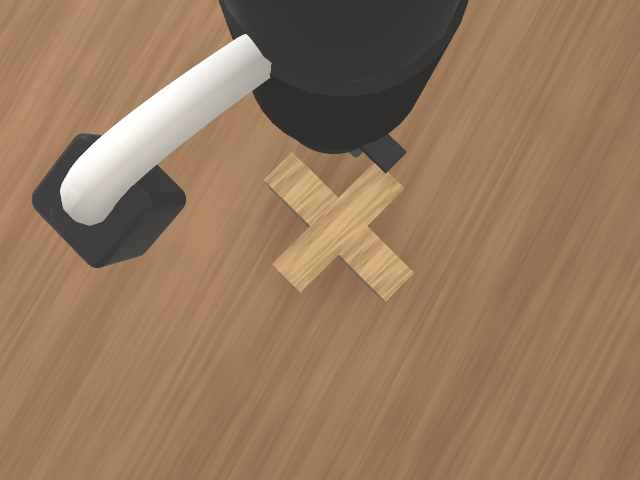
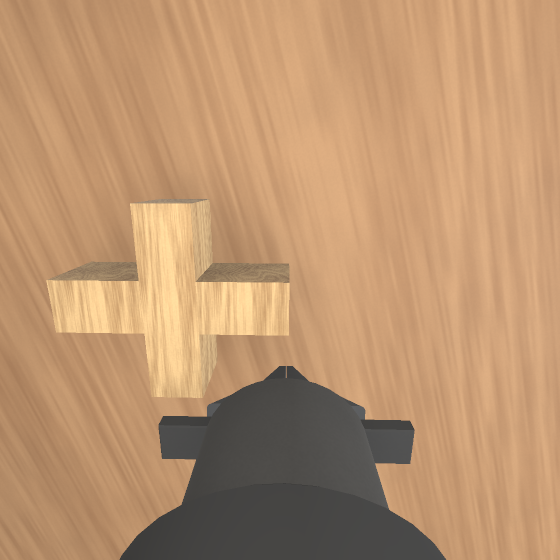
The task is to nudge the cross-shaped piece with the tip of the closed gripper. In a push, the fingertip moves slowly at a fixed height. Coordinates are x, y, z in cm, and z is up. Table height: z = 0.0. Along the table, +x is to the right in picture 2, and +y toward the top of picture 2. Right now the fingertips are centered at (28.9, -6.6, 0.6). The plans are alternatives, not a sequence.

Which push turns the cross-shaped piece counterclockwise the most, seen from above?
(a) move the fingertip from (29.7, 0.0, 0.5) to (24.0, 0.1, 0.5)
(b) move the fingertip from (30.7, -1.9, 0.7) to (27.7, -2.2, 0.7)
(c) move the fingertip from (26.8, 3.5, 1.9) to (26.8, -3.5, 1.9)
(a)

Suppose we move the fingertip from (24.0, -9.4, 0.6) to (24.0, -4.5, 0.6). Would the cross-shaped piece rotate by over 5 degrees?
No

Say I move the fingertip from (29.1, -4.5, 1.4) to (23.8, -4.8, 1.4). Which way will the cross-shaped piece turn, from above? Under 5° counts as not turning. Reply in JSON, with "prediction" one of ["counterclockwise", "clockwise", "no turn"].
{"prediction": "clockwise"}

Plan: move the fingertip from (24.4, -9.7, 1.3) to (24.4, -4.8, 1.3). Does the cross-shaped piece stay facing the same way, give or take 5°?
Yes.

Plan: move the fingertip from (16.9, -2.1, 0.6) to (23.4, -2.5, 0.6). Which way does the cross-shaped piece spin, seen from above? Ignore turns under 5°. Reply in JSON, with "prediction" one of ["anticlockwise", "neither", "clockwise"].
{"prediction": "neither"}

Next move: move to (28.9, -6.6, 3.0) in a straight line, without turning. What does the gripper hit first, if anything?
Nothing

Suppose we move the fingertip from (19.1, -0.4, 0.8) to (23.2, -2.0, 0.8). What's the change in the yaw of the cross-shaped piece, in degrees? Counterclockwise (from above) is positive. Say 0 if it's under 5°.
7

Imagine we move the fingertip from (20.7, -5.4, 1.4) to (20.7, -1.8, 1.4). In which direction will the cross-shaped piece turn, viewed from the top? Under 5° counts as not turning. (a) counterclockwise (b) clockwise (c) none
b

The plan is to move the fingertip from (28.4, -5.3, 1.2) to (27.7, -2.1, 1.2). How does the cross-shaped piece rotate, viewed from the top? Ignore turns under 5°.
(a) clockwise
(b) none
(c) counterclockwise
c

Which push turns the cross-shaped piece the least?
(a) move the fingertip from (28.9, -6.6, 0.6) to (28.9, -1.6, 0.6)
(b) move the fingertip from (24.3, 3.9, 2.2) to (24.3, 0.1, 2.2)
(b)
